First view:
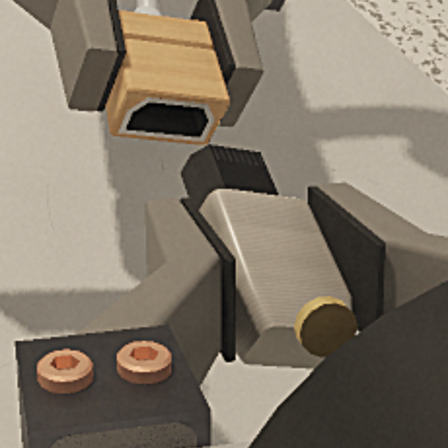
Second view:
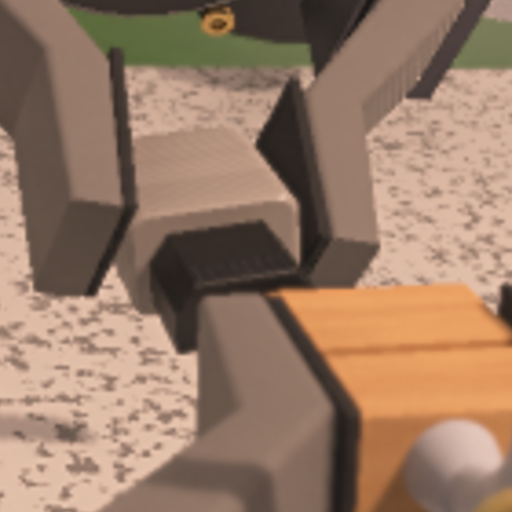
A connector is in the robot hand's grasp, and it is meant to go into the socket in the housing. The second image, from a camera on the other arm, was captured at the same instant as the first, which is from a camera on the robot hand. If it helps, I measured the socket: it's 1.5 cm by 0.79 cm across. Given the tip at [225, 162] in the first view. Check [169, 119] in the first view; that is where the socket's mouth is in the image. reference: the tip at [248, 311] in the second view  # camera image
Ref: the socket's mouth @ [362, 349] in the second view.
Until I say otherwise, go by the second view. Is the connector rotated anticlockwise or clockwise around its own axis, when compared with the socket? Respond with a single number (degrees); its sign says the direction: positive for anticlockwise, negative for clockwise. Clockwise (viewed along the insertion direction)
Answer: -5
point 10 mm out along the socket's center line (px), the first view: [178, 160]
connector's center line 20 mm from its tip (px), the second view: [200, 231]
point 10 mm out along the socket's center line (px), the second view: [332, 310]
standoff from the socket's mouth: 9.7 mm
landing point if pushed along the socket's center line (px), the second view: [272, 350]

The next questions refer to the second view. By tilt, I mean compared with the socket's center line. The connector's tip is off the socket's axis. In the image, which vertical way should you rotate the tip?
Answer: Up

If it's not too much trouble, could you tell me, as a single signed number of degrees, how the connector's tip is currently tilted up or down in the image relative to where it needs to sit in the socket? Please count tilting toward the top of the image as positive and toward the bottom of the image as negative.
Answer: -5°
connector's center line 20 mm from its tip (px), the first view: [259, 249]
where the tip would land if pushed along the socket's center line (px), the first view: [214, 122]

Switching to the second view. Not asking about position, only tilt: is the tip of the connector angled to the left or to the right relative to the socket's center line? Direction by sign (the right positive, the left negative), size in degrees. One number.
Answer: 2

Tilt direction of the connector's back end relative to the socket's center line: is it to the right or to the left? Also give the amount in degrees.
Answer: left, 2°
